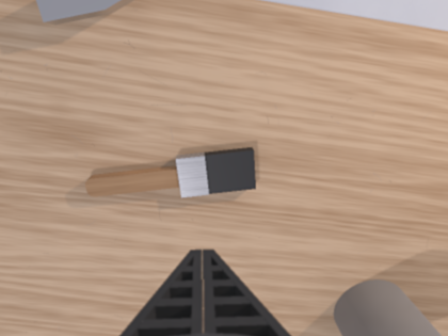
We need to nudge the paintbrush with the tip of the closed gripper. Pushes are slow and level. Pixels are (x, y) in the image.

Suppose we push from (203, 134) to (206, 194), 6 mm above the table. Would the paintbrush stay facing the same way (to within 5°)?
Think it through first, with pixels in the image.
In the image, it goes mostly down.
The center of mass is at (182, 176).
The push's line passes right of the center of mass.
Pushing down, right of the center of mass, turns it clockwise.
Answer: No
